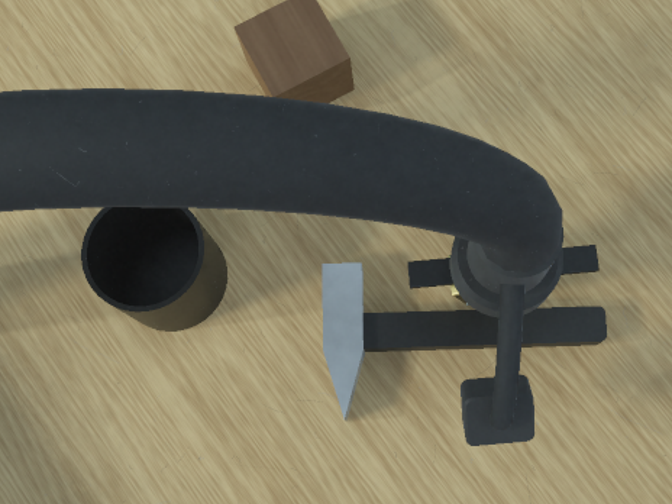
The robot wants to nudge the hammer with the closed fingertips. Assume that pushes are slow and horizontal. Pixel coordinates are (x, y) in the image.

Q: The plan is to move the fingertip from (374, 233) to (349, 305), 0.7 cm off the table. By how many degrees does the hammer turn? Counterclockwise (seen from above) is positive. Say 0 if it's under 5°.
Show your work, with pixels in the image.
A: In the image, it goes mostly down.
The center of mass is at (357, 327).
The push's line passes left of the center of mass.
Pushing down, left of the center of mass, turns it counterclockwise.
Answer: 17
